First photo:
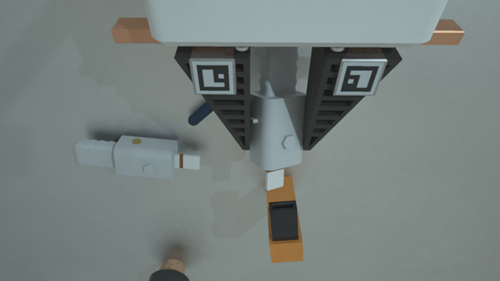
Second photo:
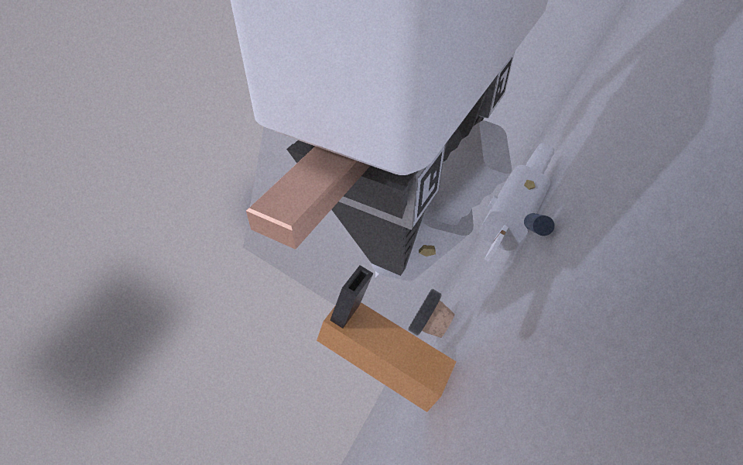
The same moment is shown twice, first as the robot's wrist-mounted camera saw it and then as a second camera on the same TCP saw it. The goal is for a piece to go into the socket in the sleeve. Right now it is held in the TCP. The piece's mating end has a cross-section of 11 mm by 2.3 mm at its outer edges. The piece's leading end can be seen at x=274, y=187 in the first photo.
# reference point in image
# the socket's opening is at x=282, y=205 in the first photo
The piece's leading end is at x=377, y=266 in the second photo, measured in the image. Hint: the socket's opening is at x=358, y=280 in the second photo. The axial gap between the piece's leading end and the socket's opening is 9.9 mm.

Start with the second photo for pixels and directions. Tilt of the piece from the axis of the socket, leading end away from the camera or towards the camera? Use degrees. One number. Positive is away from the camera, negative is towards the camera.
9

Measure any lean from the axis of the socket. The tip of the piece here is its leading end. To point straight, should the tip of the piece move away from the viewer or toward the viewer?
toward

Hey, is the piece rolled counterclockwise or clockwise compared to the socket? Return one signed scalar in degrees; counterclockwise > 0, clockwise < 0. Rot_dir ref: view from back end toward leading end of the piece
30

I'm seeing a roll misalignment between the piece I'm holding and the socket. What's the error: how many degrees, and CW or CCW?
30° CCW

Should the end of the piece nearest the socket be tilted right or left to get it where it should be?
right

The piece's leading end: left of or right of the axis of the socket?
right

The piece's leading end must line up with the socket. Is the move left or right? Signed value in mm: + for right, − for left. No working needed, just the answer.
-5.5

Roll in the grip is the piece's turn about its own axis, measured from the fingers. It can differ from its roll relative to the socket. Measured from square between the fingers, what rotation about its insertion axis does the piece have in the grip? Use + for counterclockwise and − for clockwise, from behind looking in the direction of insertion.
30°

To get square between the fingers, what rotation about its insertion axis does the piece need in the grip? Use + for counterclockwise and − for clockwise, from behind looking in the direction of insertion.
-30°

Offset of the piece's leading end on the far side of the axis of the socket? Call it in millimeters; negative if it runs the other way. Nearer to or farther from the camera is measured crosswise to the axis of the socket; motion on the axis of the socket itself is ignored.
2.9

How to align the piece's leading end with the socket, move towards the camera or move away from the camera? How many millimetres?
2.9 mm towards
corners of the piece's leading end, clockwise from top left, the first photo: x=265, y=189, x=280, y=184, x=282, y=186, x=267, y=190
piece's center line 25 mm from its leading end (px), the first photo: x=275, y=147
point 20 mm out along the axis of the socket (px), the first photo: x=280, y=179
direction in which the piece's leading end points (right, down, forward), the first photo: [-0.01, 0.94, 0.35]
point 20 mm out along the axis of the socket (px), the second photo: x=370, y=251
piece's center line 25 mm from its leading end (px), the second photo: x=404, y=239
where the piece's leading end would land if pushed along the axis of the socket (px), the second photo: x=371, y=280
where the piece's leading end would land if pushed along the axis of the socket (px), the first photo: x=275, y=200
